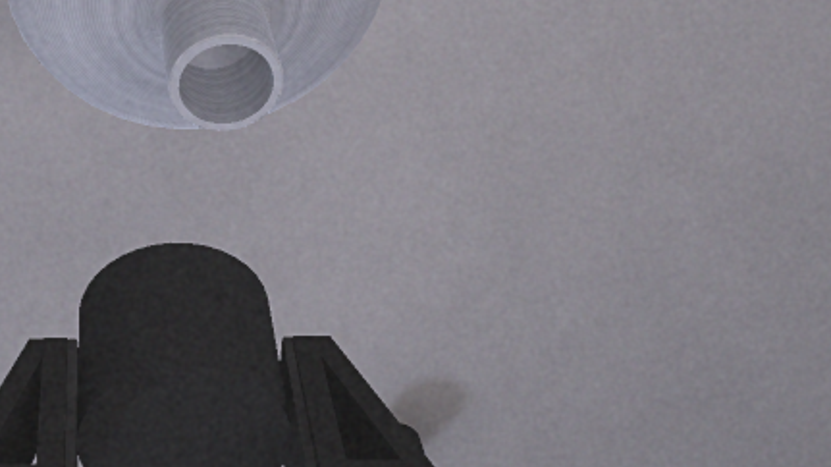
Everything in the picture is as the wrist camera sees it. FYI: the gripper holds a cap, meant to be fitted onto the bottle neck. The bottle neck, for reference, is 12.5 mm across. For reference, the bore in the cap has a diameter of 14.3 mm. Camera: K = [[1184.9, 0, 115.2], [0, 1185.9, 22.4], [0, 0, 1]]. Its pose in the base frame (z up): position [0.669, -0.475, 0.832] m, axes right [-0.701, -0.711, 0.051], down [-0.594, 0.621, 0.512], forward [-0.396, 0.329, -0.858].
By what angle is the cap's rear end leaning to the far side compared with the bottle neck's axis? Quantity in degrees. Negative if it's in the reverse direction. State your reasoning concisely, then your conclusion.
If it were straight, the cap would be seen about 45° from end-on
It's seen about 45° from end-on
Its rear end leans 45 - 45 = 0°
Final answer: 0

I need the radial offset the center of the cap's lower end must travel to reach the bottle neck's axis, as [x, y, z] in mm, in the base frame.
[2.9, -13.2, 0.0]

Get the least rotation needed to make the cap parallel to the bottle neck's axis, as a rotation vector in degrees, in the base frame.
[1, -1, 0]

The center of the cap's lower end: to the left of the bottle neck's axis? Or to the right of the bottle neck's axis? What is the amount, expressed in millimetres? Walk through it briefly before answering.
Leading end at (173, 313), bottle neck at (226, 84)
Gap along the axis ≈ 21.9 mm
Pushed straight on, it lands at (155, 171)
Its miss has a component of 84.6 px left
Scale that way ≈ 9.16 px/mm
Offset = 84.6 / 9.16 = 9.2 mm
Final answer: 9.2 mm left

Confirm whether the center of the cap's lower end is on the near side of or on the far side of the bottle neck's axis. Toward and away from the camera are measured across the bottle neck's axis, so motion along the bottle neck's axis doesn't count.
Far side

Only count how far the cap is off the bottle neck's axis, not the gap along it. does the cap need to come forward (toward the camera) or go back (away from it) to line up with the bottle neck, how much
forward, 9.9 mm
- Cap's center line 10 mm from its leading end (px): (180, 394)
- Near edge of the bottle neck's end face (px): (218, 36)
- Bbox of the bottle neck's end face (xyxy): [168, 35, 284, 131]
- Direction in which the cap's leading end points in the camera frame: [-0.01, -0.51, 0.86]
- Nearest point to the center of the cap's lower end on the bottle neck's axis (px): (257, 218)
